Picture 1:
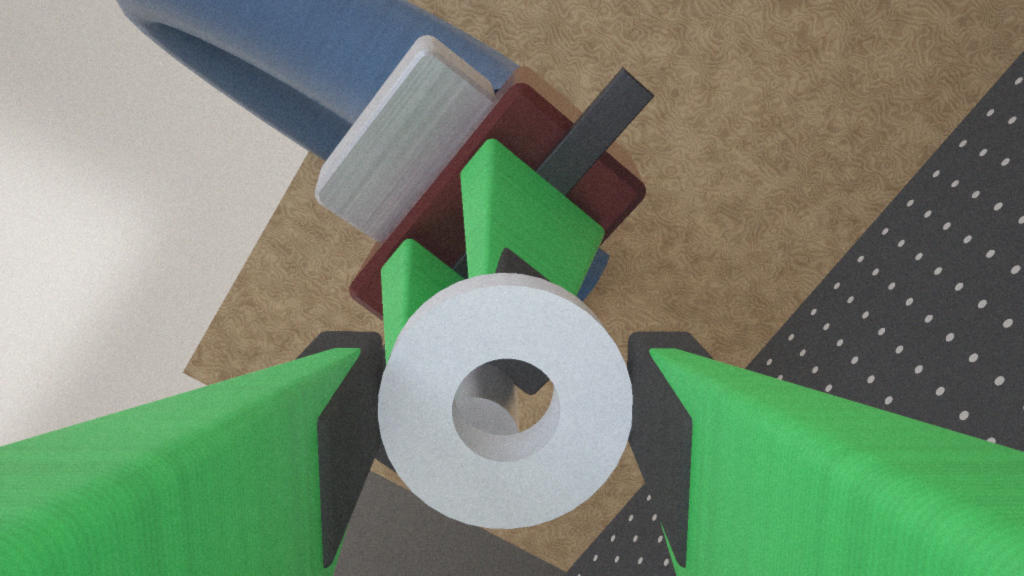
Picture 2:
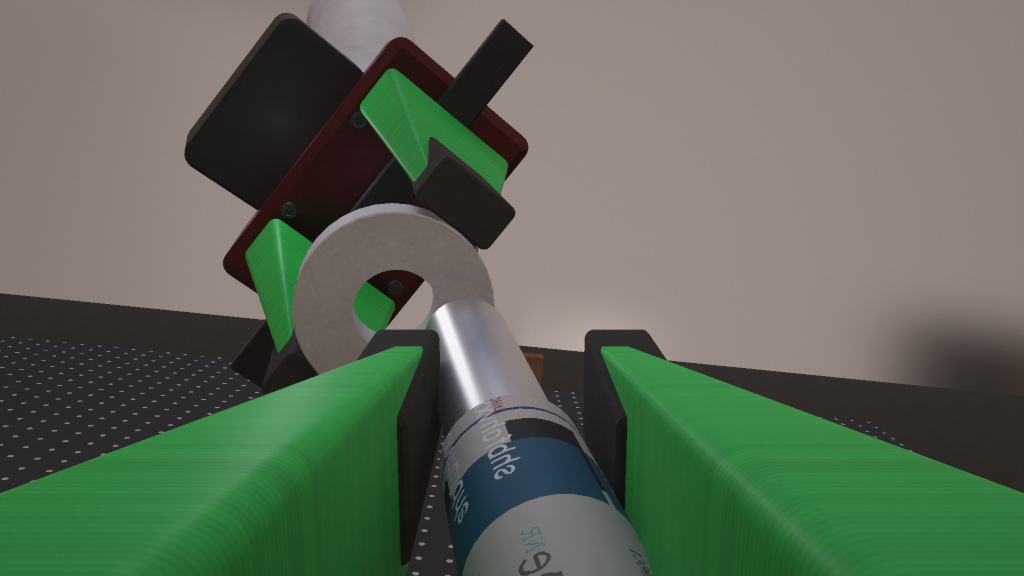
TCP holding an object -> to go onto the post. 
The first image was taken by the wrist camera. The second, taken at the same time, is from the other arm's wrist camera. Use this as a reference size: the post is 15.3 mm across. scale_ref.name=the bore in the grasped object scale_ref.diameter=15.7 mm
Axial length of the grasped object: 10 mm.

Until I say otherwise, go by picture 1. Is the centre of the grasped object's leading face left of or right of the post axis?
right

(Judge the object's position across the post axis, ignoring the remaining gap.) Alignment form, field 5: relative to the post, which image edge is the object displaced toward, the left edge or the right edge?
Right edge

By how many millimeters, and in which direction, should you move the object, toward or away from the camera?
12 mm away from the camera

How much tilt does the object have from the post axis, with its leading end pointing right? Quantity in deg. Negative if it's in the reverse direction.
-2

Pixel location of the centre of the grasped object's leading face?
(503, 388)

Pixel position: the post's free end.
(474, 440)

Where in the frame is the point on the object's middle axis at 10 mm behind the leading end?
(506, 409)

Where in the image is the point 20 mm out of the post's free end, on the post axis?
(469, 493)

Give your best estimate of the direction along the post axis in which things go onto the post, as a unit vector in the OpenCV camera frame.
[-0.01, -0.19, 0.98]

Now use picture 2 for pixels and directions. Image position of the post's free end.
(466, 339)

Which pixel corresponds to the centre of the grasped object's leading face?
(396, 311)

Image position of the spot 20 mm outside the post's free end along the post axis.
(454, 305)

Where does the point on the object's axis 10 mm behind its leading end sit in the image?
(393, 297)

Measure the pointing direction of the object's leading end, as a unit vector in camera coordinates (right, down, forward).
[0.20, 0.24, -0.95]

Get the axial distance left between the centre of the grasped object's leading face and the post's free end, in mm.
7 mm

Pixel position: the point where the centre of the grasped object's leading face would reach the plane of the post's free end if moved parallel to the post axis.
(397, 323)

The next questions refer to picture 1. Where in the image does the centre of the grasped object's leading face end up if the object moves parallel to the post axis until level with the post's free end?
(503, 374)

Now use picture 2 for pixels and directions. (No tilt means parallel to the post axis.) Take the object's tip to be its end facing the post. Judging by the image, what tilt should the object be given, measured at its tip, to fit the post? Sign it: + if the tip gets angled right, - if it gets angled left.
-2°

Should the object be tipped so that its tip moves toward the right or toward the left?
Its tip should move toward the left.
